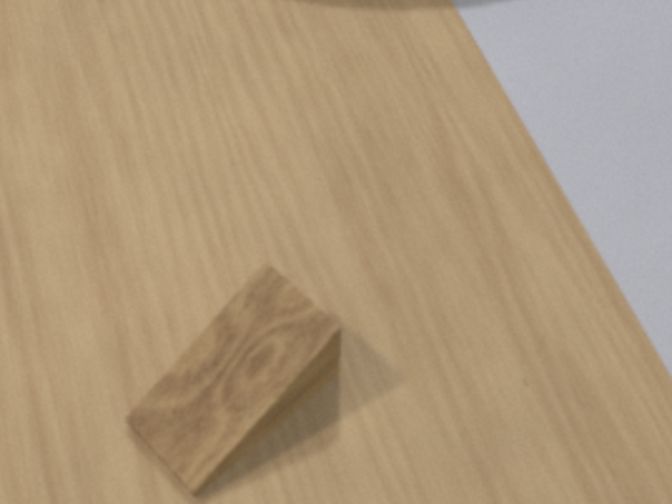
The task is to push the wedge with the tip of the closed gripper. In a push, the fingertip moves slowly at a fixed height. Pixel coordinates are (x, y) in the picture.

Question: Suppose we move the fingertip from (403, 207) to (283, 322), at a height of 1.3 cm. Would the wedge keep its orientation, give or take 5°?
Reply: Yes.
